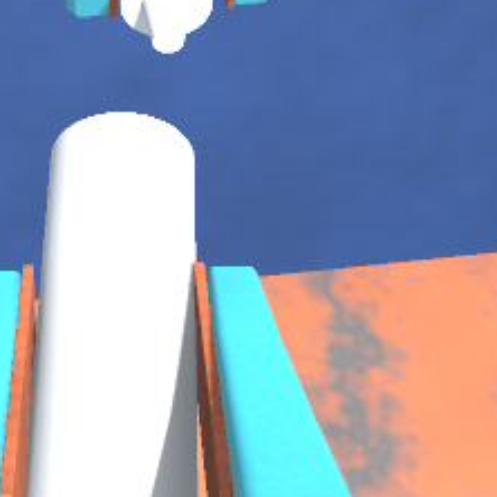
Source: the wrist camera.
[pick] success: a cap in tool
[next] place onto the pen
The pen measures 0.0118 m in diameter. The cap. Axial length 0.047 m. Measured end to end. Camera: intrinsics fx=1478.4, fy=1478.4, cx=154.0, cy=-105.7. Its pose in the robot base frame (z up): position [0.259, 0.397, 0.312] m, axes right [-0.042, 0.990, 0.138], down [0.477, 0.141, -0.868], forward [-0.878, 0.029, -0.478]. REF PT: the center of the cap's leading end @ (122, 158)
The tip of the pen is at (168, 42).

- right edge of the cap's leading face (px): (194, 157)
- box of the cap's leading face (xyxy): [51, 110, 193, 202]
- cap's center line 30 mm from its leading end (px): (113, 417)
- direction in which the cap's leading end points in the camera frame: [0.01, -0.65, 0.76]
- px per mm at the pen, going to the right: 8.8
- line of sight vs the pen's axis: 46 deg
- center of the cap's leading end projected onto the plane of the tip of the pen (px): (120, 54)
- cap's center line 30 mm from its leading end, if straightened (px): (127, 418)
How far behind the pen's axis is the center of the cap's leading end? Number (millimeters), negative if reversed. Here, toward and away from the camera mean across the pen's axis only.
1.7
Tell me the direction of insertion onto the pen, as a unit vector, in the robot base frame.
[-0.97, -0.10, 0.20]
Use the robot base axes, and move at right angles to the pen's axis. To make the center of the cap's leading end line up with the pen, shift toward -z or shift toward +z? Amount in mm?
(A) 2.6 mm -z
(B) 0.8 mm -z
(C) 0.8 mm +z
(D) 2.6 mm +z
D
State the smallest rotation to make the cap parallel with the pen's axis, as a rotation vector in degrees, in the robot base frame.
[1, 0, 2]
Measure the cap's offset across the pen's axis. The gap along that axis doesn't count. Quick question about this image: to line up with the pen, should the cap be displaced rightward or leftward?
It should be displaced rightward.
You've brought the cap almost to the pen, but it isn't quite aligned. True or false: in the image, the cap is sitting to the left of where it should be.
True
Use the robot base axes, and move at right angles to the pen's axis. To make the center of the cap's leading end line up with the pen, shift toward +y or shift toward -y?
+y
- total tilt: 3 deg
